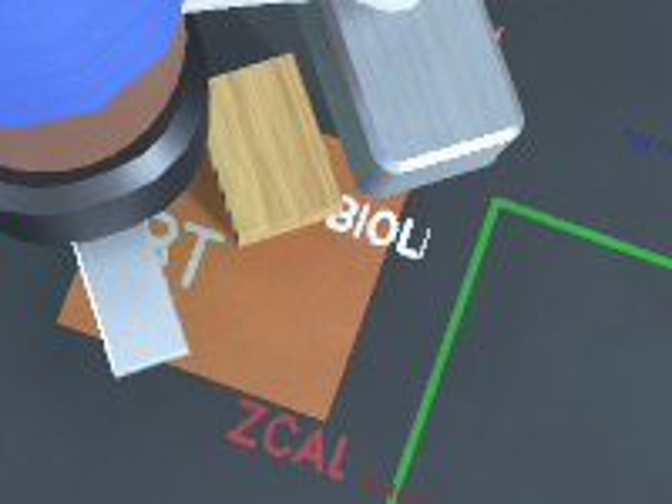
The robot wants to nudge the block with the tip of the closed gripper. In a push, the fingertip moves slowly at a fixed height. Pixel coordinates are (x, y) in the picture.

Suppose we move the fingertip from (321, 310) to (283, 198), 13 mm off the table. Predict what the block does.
It slides along with almost no turn.

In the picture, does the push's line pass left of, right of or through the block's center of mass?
Through it

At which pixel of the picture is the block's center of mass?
(265, 150)

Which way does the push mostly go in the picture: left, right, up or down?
up
